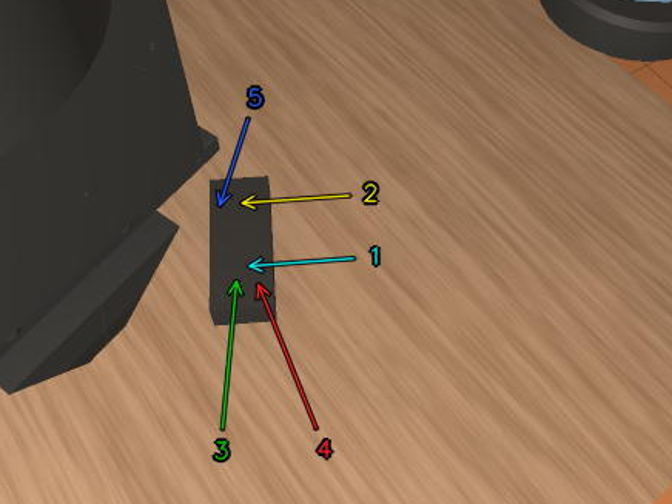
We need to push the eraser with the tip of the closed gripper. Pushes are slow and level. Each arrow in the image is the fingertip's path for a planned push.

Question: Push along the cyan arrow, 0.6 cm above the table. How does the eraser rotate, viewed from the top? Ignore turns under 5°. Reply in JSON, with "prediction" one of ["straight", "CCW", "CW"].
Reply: {"prediction": "CW"}
